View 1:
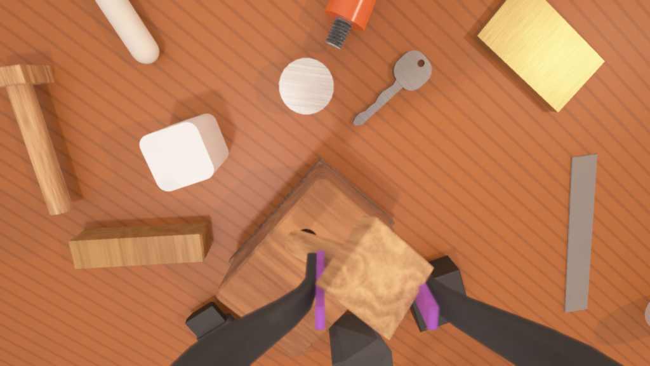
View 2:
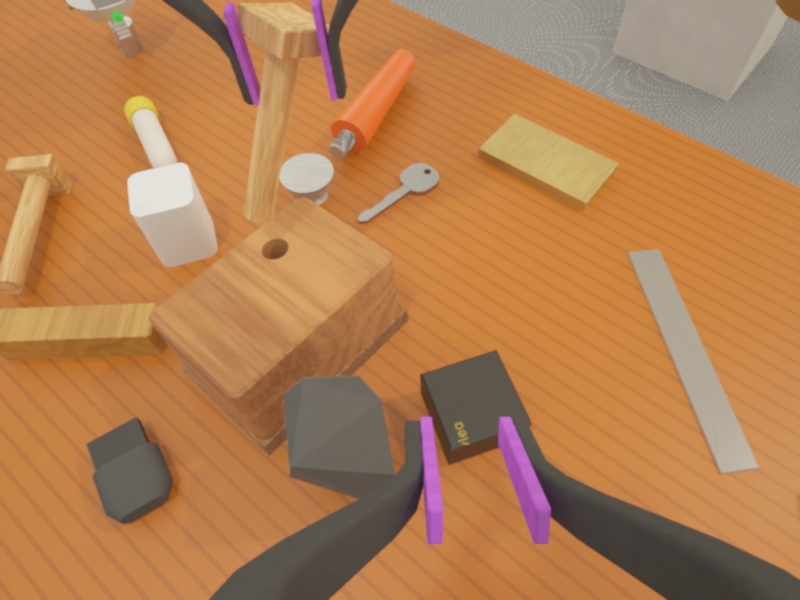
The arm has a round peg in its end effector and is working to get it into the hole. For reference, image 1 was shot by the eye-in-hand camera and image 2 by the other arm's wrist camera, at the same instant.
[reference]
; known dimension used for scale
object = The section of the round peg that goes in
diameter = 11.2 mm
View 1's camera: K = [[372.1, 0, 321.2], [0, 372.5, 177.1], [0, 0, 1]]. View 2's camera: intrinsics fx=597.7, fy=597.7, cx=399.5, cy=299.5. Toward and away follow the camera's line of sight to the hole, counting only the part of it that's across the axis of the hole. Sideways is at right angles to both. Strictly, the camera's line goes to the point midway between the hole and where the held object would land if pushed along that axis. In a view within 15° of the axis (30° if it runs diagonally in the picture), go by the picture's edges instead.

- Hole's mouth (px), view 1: [306, 239]
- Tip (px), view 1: [296, 242]
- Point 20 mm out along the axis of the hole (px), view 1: [304, 257]
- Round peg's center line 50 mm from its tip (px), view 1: [341, 261]
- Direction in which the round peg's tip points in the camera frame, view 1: [-0.35, 0.04, 0.94]
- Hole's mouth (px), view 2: [275, 248]
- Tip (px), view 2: [258, 214]
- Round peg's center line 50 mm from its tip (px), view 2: [276, 95]
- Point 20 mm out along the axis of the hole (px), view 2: [261, 215]
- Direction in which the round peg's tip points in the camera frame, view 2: [-0.27, 0.74, 0.62]
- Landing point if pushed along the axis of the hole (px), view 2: [268, 240]
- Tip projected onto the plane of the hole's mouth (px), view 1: [299, 230]
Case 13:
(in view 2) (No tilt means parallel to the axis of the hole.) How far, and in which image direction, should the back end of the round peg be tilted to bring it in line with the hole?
25° to the left
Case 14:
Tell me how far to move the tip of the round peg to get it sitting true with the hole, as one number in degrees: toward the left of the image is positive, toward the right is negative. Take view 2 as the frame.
-25°
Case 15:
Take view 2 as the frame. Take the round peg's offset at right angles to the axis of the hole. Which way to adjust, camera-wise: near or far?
Near.
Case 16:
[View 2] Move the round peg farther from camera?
No
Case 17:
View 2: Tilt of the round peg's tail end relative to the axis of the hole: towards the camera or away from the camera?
Away
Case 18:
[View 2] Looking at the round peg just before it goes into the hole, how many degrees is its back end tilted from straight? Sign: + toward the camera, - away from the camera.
-5°
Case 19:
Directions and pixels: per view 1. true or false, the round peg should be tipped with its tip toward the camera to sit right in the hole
true
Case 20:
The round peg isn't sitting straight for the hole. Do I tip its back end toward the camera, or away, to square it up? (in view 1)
Away
